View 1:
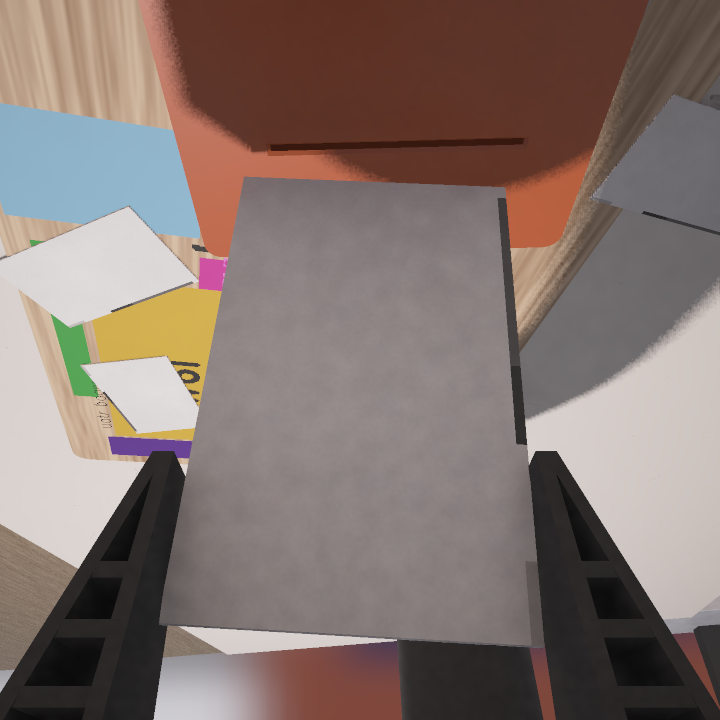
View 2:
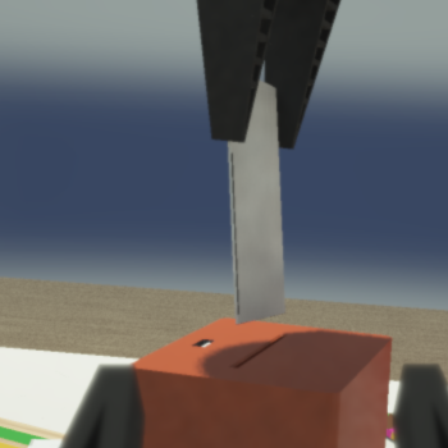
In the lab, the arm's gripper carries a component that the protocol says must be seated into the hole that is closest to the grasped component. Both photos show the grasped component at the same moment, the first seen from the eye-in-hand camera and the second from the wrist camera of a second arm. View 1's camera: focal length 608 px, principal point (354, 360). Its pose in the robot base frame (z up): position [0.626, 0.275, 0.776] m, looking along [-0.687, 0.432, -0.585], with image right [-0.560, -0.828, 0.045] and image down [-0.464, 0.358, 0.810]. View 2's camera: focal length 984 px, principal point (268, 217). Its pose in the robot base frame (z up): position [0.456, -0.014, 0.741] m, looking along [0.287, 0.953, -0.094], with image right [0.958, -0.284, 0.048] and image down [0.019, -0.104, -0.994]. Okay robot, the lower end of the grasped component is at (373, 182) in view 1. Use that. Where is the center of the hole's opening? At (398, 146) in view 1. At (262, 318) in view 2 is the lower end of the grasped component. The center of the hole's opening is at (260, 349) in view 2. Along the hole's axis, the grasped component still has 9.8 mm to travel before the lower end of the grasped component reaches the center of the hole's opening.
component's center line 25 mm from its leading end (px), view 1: (368, 280)
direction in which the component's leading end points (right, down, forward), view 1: [0.06, -0.88, 0.48]
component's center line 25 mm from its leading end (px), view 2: (259, 247)
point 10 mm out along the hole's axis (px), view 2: (261, 321)
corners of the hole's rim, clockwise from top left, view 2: (232, 366), (280, 335), (284, 335), (236, 366)
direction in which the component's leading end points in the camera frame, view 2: [0.04, 1.00, -0.04]
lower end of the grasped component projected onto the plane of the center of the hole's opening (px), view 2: (261, 345)
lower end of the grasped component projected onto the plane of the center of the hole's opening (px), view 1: (371, 153)

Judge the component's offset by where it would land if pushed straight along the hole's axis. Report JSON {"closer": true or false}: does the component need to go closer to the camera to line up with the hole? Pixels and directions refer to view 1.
{"closer": true}

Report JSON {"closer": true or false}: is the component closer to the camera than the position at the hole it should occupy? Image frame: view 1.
{"closer": false}

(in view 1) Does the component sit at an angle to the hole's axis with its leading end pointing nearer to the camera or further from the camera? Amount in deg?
6.4° nearer

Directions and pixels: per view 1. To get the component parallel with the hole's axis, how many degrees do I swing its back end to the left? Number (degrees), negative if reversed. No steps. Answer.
-6.7

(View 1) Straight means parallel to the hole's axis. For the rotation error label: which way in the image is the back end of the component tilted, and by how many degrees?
Left, 6.7°

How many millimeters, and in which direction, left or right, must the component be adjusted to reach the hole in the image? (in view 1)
6.0 mm, right

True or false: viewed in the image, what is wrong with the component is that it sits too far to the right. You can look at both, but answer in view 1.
False

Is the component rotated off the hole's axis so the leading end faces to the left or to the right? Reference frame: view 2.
right

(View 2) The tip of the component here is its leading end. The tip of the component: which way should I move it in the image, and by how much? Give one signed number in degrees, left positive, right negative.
5.2°

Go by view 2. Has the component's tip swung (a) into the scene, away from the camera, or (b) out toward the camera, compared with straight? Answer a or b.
b

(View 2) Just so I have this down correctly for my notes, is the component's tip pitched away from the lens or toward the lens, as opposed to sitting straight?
Toward
